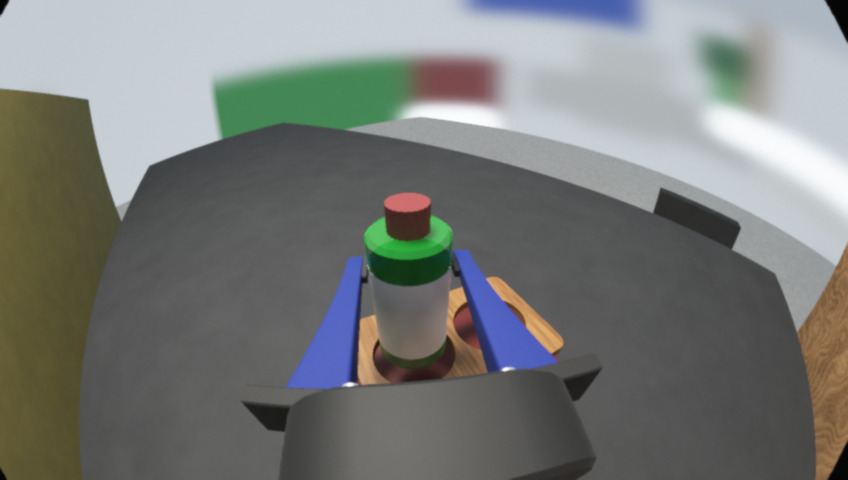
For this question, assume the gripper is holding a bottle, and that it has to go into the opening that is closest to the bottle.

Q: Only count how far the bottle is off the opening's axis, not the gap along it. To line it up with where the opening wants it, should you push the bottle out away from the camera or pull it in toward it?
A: Pull in
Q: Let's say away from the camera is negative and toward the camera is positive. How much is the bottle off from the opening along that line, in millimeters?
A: -4.1 mm
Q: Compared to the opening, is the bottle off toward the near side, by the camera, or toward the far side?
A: Toward the far side, 4.1 mm.
